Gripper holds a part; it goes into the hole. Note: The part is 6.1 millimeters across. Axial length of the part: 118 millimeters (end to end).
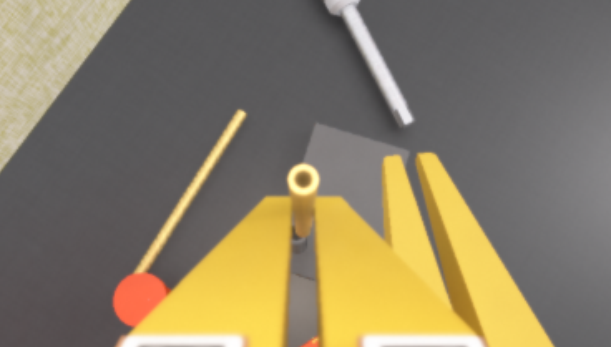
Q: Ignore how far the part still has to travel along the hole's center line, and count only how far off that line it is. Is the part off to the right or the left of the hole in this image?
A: The right
